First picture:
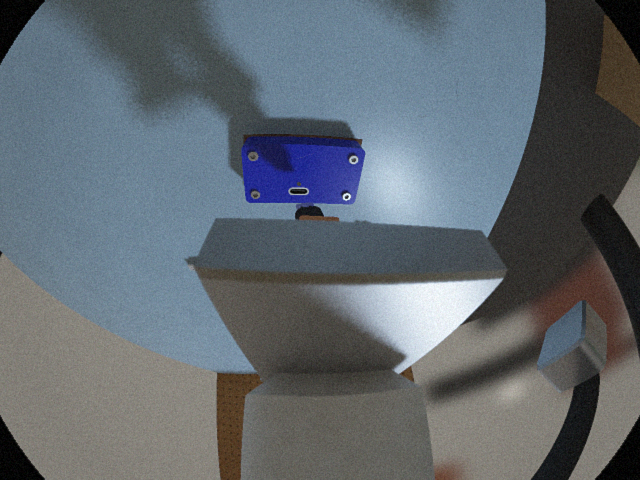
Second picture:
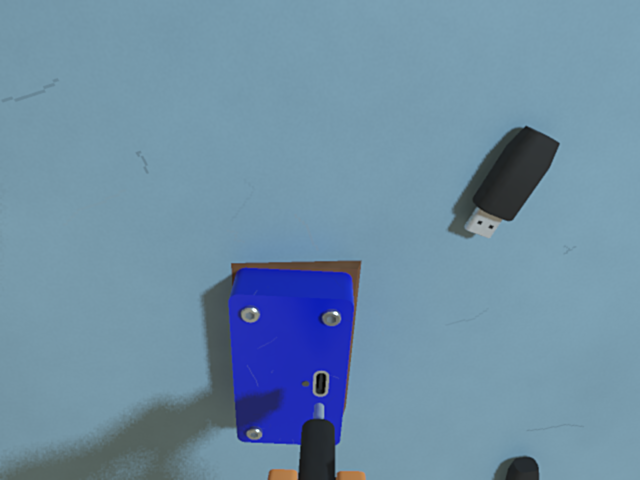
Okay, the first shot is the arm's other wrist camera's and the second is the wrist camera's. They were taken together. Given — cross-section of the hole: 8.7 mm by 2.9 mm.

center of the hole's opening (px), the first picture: (298, 191)
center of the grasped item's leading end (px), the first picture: (304, 204)
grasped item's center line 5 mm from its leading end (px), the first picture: (307, 211)
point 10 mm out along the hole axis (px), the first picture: (299, 202)
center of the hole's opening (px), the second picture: (320, 383)
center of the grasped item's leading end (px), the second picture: (318, 415)
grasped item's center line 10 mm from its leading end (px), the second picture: (317, 445)
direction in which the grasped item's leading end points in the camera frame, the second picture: [0.02, -0.37, 0.93]
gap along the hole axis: 13 mm
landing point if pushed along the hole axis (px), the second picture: (319, 377)
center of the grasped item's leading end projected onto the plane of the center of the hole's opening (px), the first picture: (303, 190)
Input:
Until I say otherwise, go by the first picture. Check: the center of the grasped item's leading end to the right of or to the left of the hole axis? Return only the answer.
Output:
right
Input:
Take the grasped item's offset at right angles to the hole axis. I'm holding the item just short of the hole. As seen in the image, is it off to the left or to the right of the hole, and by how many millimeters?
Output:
To the right, 2 mm
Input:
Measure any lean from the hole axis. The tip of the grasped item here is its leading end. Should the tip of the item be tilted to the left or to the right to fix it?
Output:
The tip should be tilted to the right.
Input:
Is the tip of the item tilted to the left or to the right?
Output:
The tip is tilted to the left.
